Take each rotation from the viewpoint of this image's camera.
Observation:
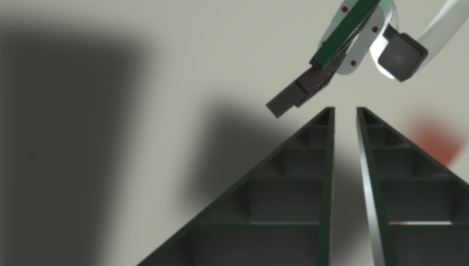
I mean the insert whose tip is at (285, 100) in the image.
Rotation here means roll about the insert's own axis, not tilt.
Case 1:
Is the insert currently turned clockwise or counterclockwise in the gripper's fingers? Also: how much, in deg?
18° clockwise
